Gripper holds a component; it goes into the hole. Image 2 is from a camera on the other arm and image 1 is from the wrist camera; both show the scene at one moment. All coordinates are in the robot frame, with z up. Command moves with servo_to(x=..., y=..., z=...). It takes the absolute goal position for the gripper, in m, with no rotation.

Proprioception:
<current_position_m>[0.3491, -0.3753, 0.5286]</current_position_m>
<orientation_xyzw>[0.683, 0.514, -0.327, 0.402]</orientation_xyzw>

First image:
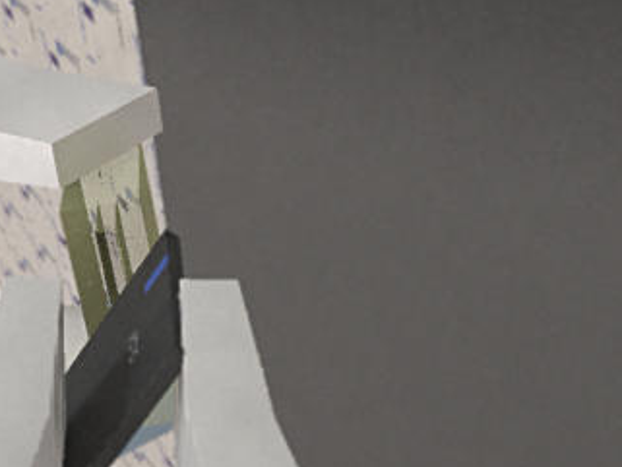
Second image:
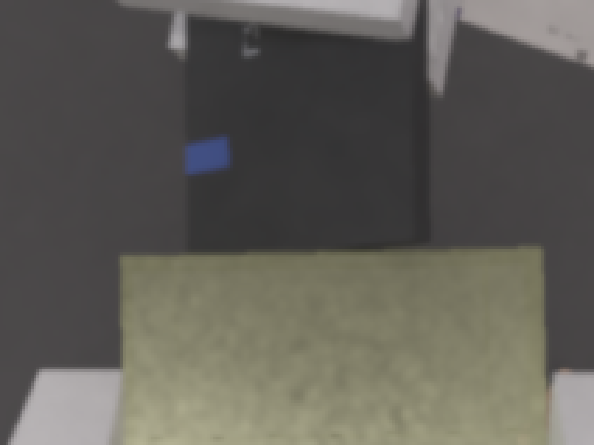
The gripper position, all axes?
[0.3491, -0.3753, 0.5286]
